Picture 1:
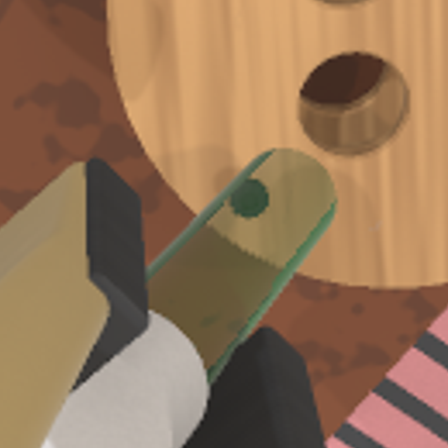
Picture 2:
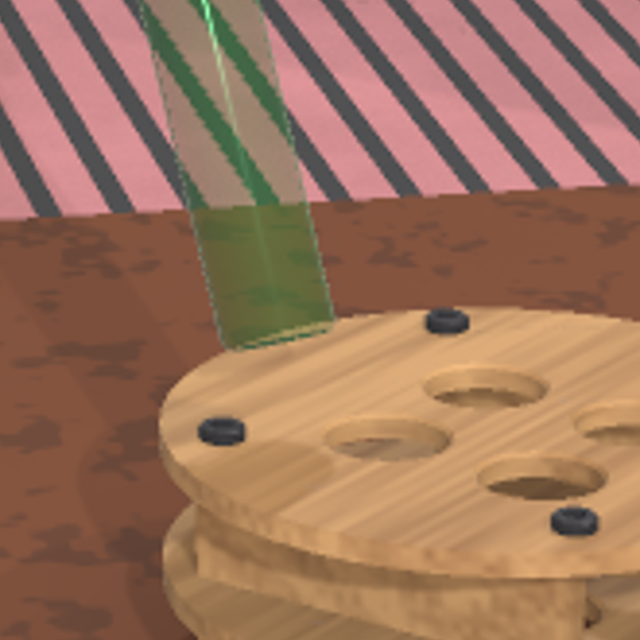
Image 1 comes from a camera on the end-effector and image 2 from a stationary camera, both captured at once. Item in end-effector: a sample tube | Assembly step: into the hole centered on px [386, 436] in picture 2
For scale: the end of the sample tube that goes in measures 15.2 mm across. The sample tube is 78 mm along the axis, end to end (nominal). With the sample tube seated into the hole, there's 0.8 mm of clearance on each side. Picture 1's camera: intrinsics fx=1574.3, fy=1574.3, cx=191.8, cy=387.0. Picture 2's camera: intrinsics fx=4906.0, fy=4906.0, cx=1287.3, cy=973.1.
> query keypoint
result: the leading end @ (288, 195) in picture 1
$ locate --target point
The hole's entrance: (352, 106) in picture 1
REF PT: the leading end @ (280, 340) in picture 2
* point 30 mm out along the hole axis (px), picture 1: (378, 184)
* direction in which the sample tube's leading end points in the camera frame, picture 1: [0.32, -0.42, 0.85]
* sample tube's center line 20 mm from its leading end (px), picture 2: (244, 190)
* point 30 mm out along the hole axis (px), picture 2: (386, 221)
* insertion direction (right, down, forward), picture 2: [-0.08, 0.89, 0.45]
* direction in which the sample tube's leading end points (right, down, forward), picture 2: [0.19, 0.96, 0.21]
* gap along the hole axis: 13 mm
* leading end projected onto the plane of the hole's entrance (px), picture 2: (281, 434)
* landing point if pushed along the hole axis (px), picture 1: (281, 161)

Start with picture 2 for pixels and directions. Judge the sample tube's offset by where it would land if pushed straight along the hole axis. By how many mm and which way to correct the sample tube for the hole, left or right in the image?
14 mm right

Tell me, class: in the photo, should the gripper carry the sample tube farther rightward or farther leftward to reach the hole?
It should carry it farther rightward.

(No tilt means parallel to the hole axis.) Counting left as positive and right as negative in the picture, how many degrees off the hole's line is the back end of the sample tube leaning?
13°

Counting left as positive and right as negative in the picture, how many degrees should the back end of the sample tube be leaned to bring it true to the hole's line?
-13°

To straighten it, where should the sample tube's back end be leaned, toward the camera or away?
It should be leaned toward the camera.

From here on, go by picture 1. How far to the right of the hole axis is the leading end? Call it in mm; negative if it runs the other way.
-13
